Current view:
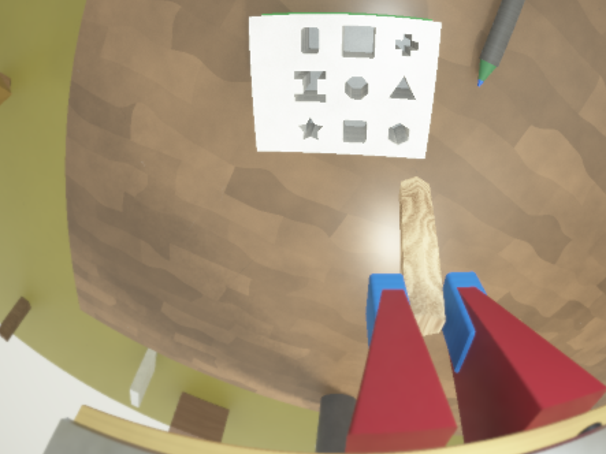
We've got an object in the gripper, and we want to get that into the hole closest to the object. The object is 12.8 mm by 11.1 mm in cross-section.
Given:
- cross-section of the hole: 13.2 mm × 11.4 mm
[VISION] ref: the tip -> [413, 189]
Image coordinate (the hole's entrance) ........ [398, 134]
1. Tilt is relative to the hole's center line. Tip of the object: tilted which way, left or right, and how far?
6° to the right

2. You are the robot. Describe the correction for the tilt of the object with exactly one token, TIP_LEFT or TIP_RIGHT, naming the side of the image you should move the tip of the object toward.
TIP_LEFT

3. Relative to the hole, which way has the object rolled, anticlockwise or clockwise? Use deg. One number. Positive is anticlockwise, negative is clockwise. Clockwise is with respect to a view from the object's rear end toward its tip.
0

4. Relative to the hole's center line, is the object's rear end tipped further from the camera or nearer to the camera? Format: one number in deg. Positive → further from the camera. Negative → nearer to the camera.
6

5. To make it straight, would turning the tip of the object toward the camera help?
No
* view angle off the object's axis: 38°
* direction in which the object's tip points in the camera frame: [0.12, -0.65, 0.75]
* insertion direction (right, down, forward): [0.06, -0.55, 0.83]
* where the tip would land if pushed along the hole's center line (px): [398, 134]
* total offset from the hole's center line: 0.1 mm
